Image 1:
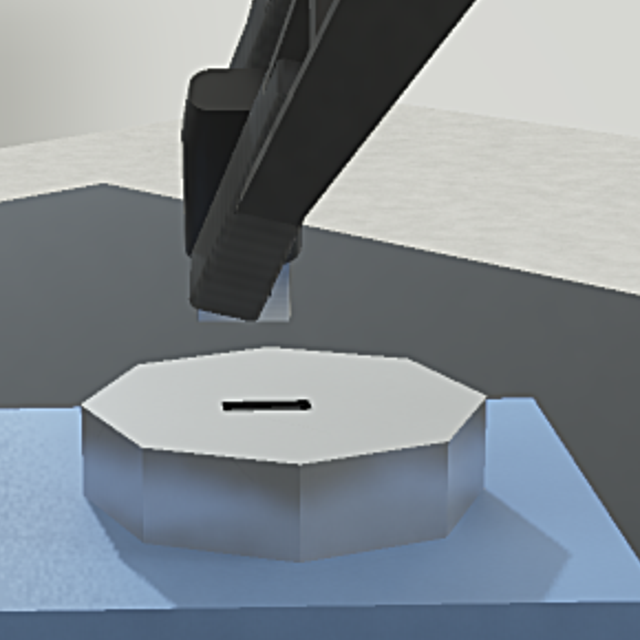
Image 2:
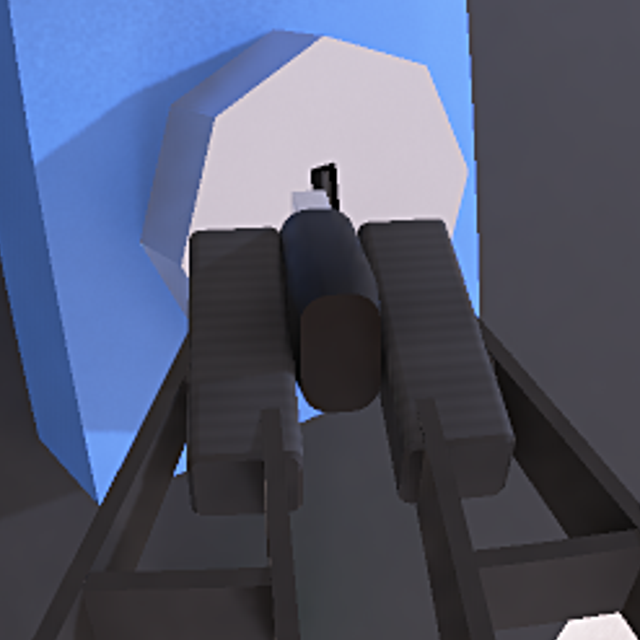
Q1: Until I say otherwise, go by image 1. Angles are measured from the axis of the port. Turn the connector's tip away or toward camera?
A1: toward

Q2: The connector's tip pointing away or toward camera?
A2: away

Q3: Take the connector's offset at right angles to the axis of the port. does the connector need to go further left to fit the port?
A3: no

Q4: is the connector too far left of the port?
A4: yes

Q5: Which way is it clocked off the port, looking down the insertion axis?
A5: Clockwise

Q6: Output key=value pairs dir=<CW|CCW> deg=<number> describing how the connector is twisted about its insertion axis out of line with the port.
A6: dir=CW deg=4

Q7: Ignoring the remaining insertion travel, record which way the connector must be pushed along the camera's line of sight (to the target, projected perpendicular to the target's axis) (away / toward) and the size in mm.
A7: Away, 16.0 mm

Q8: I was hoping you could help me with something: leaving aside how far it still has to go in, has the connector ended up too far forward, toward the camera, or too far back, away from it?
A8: forward

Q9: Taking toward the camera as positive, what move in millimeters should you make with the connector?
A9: -16.0 mm
